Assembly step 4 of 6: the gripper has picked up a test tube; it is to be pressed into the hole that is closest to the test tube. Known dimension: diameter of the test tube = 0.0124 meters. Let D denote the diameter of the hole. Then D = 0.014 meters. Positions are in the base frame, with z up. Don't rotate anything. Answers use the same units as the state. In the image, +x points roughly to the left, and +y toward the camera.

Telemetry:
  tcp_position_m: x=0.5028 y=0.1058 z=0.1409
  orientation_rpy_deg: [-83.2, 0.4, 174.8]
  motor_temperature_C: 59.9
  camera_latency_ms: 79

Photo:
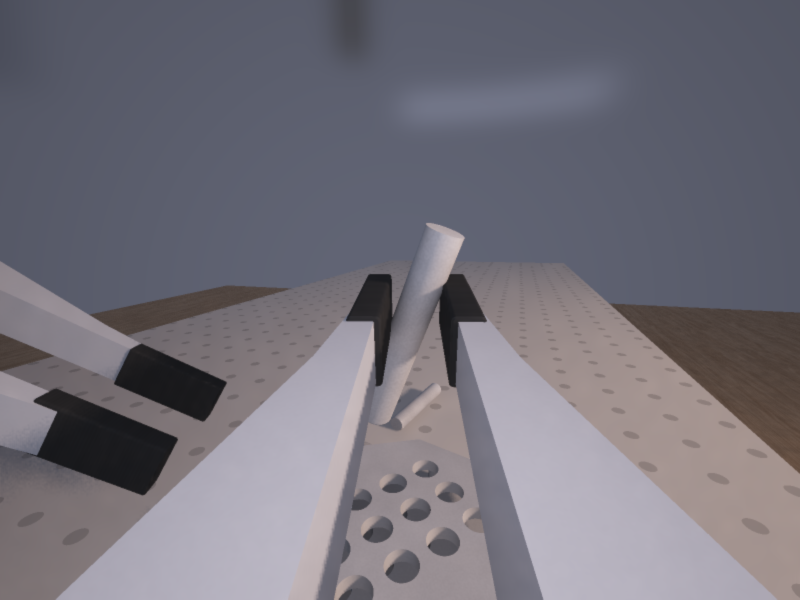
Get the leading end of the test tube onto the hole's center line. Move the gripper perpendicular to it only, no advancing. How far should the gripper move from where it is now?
x=0.0009 y=-0.0038 z=0.0000
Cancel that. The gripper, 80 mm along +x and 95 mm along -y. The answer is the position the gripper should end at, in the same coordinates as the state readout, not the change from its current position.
x=0.5828 y=0.0108 z=0.1409
